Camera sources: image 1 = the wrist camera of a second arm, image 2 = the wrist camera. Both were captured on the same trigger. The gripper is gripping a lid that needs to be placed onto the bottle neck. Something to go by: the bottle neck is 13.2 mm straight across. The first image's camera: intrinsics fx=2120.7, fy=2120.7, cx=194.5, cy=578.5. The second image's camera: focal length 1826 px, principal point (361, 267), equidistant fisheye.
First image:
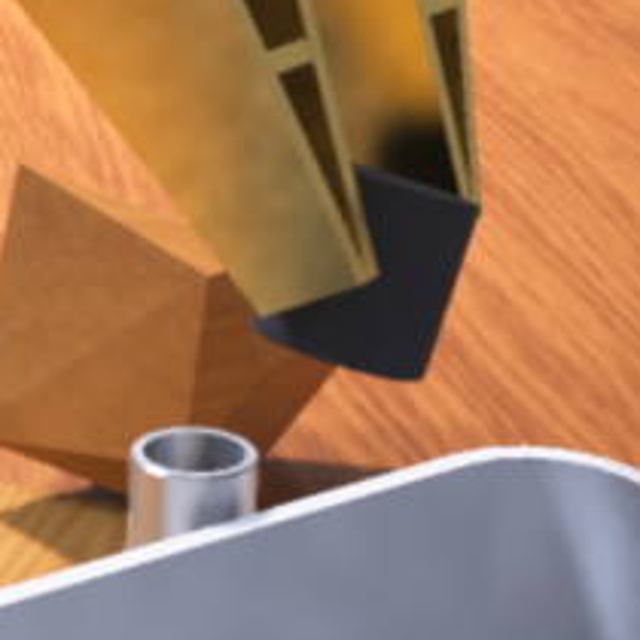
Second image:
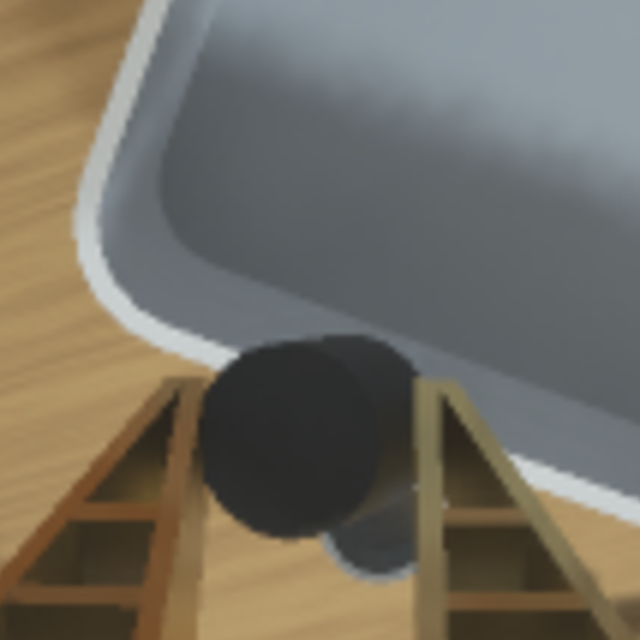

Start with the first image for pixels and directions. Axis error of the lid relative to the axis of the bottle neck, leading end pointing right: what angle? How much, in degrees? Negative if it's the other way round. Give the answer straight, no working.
-14
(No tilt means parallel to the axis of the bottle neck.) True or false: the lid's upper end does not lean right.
false
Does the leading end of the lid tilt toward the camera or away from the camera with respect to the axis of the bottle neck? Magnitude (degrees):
Toward, 12 degrees
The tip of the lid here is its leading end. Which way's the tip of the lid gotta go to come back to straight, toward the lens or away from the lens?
Away
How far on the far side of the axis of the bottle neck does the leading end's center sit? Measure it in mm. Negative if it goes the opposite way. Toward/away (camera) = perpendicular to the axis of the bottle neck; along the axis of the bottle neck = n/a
-4
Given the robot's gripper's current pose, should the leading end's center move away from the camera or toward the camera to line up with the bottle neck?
Away
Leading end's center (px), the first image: (337, 353)
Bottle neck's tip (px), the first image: (194, 451)
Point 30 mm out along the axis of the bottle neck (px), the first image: (206, 165)
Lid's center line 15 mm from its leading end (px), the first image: (385, 205)
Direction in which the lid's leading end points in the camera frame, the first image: [-0.29, 0.92, 0.25]
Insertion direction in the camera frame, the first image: [-0.04, 0.89, 0.45]
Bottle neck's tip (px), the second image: (379, 526)
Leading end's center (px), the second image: (349, 423)
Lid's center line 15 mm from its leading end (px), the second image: (296, 439)
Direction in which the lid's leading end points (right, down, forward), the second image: [0.32, -0.01, 0.95]
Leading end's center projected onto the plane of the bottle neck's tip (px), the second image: (354, 396)
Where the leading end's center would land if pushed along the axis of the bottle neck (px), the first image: (328, 476)
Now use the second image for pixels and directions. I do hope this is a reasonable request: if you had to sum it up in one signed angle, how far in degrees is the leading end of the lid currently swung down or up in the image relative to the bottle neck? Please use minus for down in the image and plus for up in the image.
-7°
